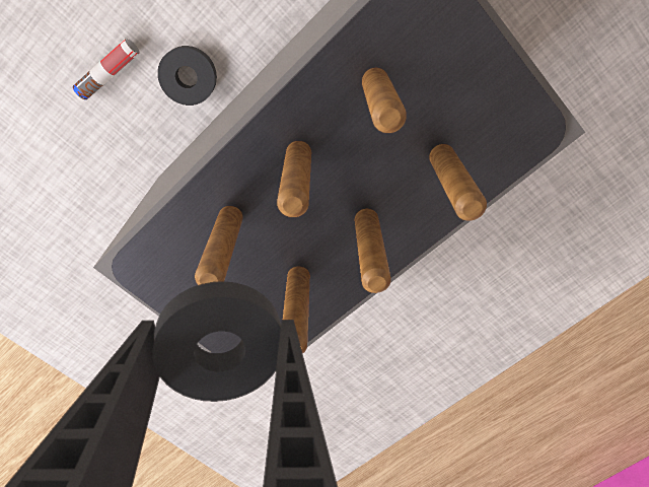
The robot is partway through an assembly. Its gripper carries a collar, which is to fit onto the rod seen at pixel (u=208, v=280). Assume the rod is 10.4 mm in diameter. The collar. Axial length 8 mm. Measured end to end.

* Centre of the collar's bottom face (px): [219, 333]
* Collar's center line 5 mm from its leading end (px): [219, 345]
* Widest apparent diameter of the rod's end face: 19 px
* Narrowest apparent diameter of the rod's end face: 15 px
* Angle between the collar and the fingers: 14.5 deg
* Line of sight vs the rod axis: 33.8 deg
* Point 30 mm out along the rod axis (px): [190, 334]
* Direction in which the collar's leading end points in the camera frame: [-0.21, -0.45, 0.87]
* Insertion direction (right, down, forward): [-0.01, -0.47, 0.88]
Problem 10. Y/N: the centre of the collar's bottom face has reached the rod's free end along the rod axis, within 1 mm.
No
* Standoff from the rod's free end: 0.046 m
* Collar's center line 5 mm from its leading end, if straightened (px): [215, 346]
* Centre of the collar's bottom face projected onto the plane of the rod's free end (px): [241, 250]
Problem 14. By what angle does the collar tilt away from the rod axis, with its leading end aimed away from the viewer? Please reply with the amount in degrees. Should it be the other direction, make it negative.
+4.3
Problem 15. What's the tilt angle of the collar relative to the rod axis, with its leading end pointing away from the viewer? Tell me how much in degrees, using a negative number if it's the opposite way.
+4.3
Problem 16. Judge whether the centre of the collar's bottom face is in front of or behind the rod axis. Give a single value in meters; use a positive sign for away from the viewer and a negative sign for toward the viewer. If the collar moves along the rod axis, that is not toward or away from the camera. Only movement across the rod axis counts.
-0.015
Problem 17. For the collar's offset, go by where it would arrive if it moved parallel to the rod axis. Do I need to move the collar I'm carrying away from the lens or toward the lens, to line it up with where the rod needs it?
I need to move it away from the lens.
